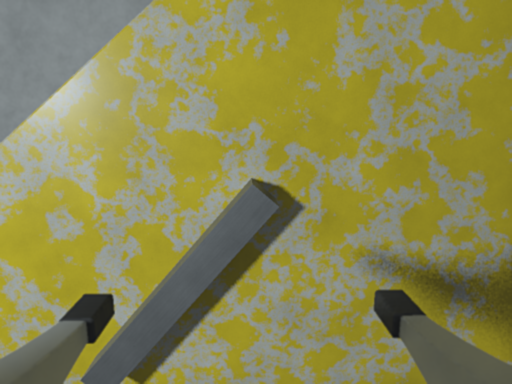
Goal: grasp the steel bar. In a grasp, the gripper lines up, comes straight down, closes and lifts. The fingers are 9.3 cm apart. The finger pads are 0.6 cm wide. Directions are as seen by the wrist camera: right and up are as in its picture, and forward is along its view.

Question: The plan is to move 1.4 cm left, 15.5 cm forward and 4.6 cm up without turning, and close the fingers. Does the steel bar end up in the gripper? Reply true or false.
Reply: false

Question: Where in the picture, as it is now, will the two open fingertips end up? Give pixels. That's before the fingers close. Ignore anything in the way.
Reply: [176, 184] and [291, 184]

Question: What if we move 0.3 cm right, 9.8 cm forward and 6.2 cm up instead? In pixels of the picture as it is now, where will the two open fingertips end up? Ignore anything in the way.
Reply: [182, 157] and [326, 157]

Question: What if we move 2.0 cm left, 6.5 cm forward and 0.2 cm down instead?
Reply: [125, 269] and [296, 267]

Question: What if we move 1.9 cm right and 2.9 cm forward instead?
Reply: [184, 282] and [394, 280]

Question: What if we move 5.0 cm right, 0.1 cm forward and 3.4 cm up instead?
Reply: [255, 208] and [508, 206]

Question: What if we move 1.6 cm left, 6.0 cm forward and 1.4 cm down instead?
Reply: [131, 293] and [306, 291]

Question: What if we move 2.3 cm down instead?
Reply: [114, 369] and [373, 364]

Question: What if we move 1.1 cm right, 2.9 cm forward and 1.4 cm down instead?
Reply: [166, 313] and [375, 310]

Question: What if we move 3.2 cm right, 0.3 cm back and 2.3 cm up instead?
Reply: [204, 240] and [467, 238]
